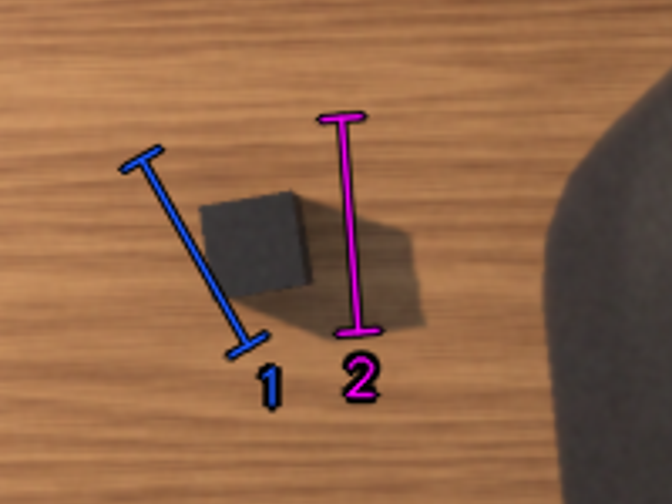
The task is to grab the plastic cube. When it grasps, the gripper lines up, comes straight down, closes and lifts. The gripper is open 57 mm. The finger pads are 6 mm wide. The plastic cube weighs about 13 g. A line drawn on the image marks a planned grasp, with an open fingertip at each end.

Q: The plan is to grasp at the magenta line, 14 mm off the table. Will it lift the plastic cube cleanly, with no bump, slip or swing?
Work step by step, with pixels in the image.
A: Open fingertips: [341, 118] and [358, 332]
Way in: clear.
Between the pads: nothing. They close 9 mm to the side of it.
Answer: No
